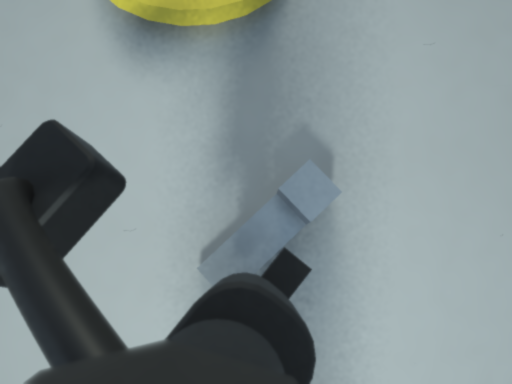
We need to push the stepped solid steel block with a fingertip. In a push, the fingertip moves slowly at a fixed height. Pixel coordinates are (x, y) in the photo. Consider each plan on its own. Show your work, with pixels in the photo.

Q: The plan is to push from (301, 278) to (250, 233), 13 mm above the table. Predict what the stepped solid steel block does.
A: Center of mass: (279, 220)
Looking along the push, its line passes 24 mm left of the center of mass.
Pushing on the left turns it clockwise.
Answer: It slides, and turns clockwise by about 35° (seen from above).

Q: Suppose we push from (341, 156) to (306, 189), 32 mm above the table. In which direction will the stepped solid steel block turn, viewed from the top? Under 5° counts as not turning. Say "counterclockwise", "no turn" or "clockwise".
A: Center of mass: (279, 220)
Looking along the push, its line passes 3 mm right of the center of mass.
That leaves almost no lever to turn it.
Answer: no turn

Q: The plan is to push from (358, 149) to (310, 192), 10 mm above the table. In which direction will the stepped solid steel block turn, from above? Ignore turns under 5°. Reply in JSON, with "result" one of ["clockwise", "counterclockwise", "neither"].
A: Center of mass: (279, 220)
The line of the push goes through the center of mass.
That leaves almost no lever to turn it.
Answer: {"result": "neither"}

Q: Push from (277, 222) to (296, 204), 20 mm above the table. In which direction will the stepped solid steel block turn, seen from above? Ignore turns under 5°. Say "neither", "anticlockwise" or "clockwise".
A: Center of mass: (279, 220)
The line of the push goes through the center of mass.
That leaves almost no lever to turn it.
Answer: neither

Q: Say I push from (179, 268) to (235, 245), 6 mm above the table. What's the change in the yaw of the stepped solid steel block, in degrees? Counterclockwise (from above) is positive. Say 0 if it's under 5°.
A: Center of mass: (279, 220)
Looking along the push, its line passes 5 mm right of the center of mass.
Pushing on the right turns it counterclockwise.
Answer: 12

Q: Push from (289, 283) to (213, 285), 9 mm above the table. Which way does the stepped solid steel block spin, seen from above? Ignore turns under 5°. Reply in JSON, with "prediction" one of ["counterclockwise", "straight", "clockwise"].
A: Center of mass: (279, 220)
Looking along the push, its line passes 52 mm left of the center of mass.
Pushing on the left turns it clockwise.
Answer: {"prediction": "clockwise"}
